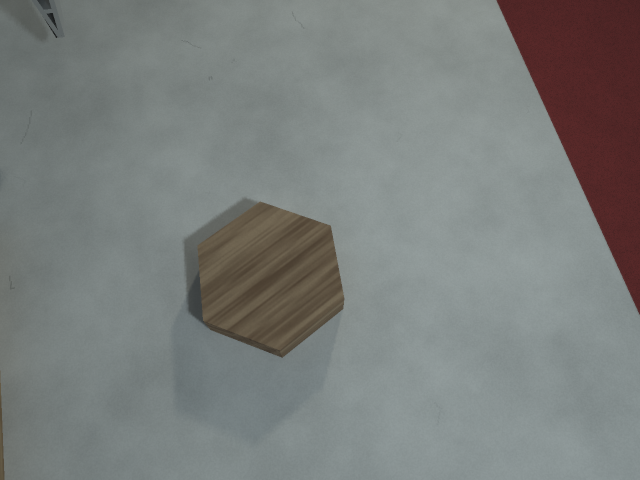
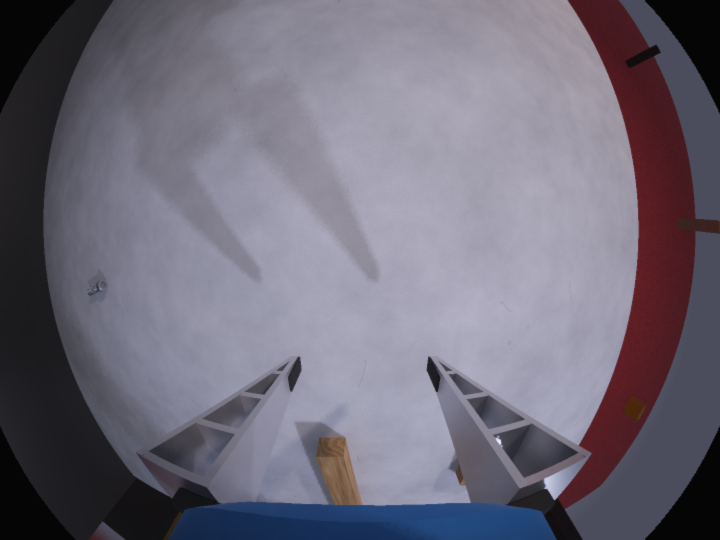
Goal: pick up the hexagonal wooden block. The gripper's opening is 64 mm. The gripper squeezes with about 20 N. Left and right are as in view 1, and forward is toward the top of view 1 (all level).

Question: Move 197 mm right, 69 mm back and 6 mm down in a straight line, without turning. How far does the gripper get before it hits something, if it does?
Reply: All the way
